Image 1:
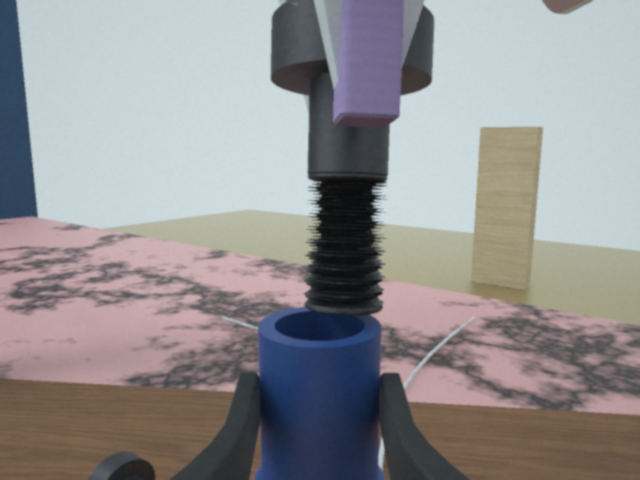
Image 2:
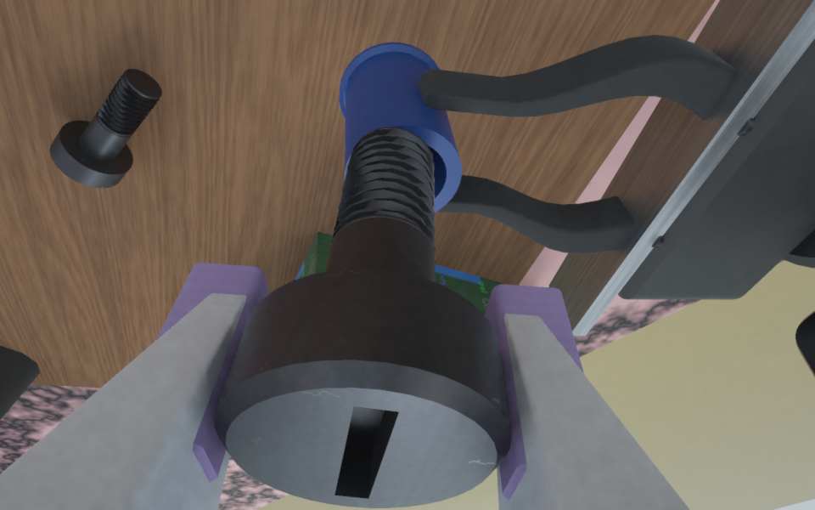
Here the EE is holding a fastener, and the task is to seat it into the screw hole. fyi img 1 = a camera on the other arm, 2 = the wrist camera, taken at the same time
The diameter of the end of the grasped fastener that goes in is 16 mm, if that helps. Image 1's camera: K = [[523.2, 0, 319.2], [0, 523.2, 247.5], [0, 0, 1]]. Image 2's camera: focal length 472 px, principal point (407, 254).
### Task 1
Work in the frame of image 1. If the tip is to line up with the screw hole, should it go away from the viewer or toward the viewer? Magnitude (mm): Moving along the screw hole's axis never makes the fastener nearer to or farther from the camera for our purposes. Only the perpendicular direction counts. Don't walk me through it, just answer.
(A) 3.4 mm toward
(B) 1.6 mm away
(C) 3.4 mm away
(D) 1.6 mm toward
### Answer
A

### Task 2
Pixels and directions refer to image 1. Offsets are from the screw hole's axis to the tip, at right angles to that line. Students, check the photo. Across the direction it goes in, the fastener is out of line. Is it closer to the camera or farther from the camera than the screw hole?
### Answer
Farther

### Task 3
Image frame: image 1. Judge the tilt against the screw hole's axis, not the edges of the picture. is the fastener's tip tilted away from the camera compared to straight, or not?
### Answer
no

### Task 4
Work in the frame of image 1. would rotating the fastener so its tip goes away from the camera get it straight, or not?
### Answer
yes

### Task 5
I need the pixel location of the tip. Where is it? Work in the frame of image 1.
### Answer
(343, 308)

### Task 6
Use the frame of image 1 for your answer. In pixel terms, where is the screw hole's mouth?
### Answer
(319, 324)

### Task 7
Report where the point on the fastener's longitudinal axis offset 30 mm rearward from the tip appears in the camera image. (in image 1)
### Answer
(348, 153)

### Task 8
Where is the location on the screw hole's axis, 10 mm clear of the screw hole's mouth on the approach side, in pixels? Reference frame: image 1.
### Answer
(319, 273)

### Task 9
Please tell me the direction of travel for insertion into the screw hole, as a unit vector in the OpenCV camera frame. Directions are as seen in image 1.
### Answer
[0.00, 0.98, 0.19]

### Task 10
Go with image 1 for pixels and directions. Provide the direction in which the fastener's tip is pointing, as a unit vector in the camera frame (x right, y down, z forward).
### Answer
[-0.03, 1.00, 0.07]

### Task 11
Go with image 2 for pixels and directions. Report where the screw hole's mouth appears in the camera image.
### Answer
(403, 178)

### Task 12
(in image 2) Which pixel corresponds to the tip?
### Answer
(391, 163)

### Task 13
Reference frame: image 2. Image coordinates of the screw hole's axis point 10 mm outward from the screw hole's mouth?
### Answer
(408, 210)

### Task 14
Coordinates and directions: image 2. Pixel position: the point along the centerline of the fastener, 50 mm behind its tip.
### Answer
(367, 408)

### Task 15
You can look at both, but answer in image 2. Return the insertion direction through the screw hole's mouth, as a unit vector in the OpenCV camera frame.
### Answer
[-0.09, -0.72, 0.69]

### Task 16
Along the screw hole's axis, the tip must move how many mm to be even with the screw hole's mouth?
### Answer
2.2 mm

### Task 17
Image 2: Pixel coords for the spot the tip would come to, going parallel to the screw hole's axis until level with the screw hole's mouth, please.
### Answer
(391, 156)

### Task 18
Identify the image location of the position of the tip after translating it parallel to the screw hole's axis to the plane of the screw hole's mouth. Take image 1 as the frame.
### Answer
(343, 318)

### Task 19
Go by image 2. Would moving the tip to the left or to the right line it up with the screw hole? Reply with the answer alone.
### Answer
right
